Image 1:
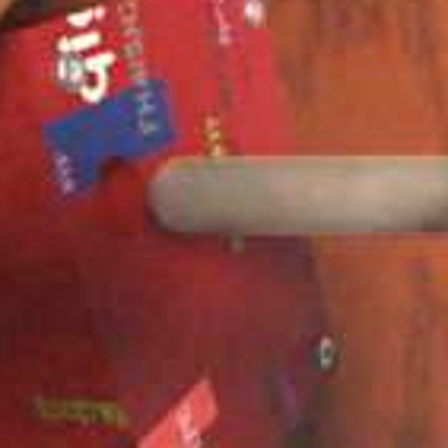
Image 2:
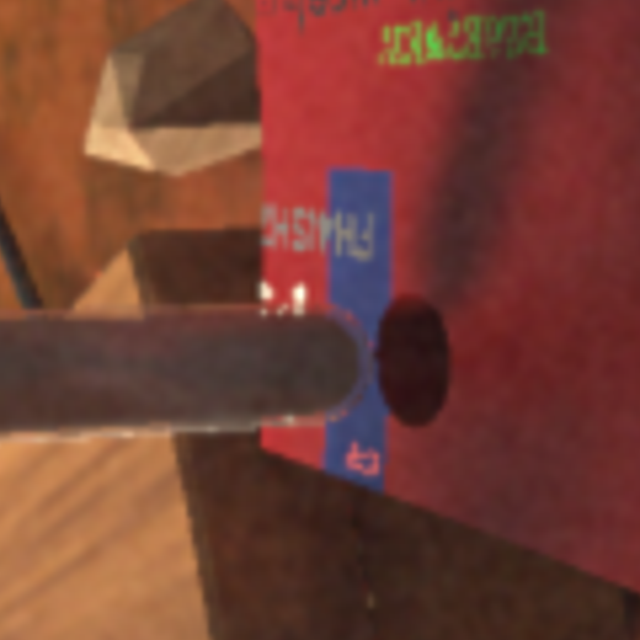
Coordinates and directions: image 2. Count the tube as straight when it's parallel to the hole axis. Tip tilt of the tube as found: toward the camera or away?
As found, the tip is tilted 4.4° away from the camera.
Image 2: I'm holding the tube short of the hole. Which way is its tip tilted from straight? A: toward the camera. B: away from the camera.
B
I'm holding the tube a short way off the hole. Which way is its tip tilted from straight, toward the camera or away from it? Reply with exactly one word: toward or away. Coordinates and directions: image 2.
away
